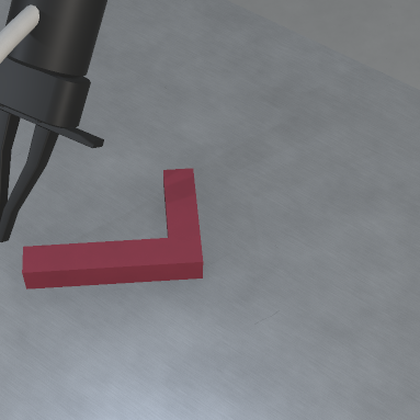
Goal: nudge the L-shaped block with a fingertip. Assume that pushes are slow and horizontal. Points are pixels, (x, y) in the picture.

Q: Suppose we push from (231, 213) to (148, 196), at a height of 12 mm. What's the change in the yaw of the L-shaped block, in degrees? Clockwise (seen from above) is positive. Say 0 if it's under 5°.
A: -27
